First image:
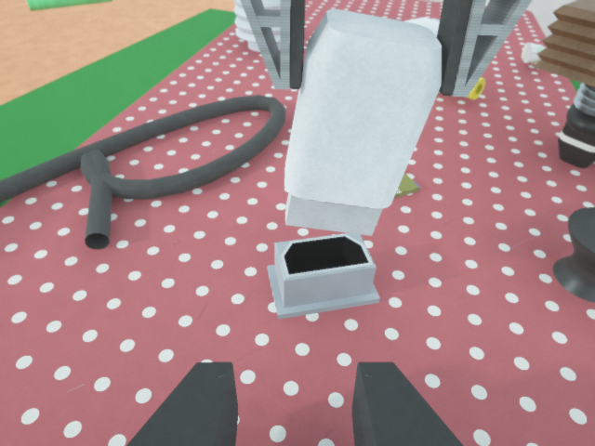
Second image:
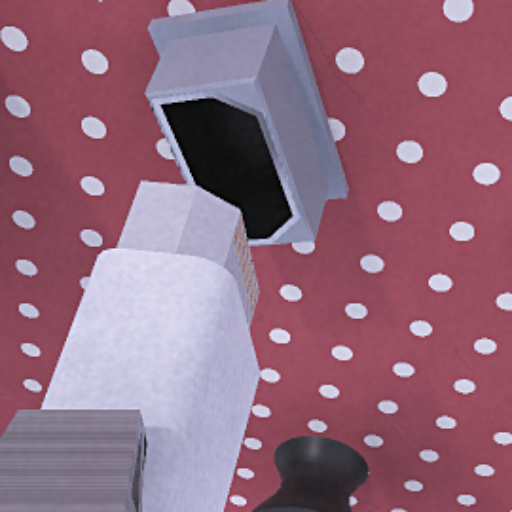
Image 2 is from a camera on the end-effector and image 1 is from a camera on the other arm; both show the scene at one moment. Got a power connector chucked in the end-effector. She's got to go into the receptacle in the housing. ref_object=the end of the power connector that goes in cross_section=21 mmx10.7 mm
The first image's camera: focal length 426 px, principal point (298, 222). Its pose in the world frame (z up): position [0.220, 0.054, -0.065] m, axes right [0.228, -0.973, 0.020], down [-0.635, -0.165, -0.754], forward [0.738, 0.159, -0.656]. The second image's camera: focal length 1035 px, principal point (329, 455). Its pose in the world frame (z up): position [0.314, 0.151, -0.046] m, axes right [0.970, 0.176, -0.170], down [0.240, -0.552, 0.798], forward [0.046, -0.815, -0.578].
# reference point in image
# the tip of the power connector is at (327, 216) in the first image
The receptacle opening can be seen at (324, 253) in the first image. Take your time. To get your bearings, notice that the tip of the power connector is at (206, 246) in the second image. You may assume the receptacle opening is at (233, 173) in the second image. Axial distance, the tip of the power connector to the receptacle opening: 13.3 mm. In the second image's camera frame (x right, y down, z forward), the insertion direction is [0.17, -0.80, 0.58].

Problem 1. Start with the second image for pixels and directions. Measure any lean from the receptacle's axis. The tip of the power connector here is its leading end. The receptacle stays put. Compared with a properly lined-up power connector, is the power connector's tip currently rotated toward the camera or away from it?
The tip is rotated 9° toward the camera.
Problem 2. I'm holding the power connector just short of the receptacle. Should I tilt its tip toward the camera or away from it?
Away from the camera.
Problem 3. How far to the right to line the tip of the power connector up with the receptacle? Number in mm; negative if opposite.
0
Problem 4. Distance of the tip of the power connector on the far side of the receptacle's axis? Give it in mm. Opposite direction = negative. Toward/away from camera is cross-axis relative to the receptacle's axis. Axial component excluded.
0
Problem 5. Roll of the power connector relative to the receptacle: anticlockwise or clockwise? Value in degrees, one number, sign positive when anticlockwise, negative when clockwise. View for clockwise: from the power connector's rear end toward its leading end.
-12
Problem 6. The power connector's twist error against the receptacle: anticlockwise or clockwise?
The twist error is clockwise.
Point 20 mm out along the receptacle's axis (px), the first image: (329, 193)
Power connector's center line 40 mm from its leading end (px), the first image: (374, 56)
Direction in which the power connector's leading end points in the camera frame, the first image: [-0.17, 0.72, 0.67]
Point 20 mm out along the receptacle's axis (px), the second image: (193, 287)
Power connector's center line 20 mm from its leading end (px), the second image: (160, 392)
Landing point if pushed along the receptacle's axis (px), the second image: (232, 173)
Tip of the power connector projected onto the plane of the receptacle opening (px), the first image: (324, 254)
